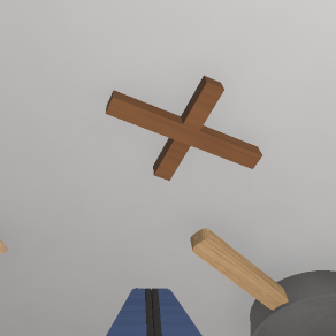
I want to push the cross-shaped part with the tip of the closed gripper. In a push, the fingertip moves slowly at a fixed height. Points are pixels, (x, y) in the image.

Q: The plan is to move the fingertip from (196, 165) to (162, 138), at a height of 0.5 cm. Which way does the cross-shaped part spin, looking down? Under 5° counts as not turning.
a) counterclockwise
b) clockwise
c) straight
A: b
